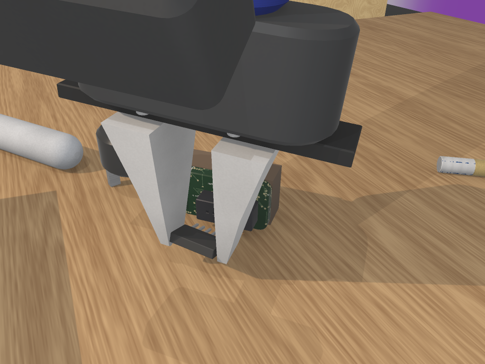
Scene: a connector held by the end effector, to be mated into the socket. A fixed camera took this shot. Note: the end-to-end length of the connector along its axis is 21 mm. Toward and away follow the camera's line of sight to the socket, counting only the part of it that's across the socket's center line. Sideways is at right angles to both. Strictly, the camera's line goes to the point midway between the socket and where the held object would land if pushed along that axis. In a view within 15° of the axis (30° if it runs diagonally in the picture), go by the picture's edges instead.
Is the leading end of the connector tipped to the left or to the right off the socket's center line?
right
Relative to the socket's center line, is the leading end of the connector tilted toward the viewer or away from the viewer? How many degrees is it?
away, 12°
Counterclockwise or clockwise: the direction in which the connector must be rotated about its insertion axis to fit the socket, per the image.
counterclockwise
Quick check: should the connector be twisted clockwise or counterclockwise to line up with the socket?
counterclockwise
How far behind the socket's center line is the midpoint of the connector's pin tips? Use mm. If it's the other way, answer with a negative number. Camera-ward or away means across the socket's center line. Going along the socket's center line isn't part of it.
-0.1
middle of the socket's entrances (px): (223, 215)
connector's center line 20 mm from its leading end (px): (191, 245)
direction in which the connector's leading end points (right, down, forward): [0.41, -0.22, 0.89]
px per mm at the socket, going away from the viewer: 1.5
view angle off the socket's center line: 42°
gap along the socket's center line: 12.8 mm
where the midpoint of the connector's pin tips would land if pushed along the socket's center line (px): (223, 215)
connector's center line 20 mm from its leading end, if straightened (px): (196, 257)
